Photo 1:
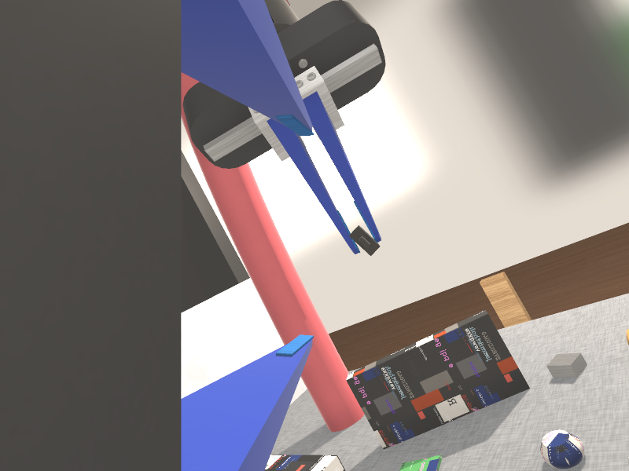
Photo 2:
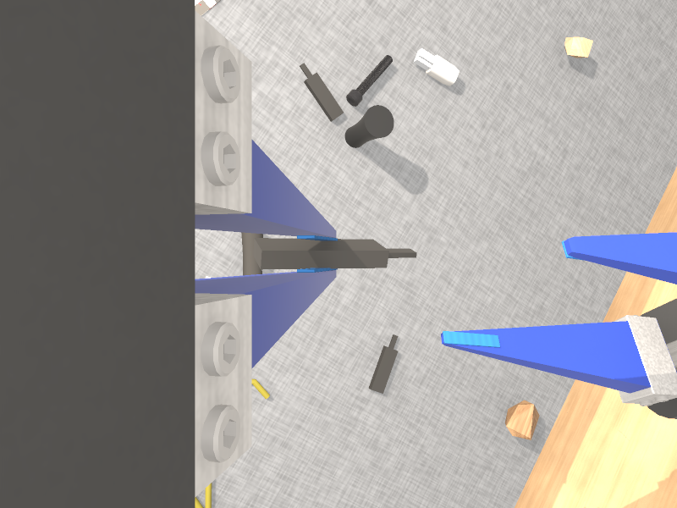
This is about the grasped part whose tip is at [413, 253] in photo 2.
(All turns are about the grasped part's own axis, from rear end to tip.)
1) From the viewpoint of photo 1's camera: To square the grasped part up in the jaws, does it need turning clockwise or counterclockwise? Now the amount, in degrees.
Clockwise, 18 degrees

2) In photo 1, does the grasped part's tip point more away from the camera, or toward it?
Toward
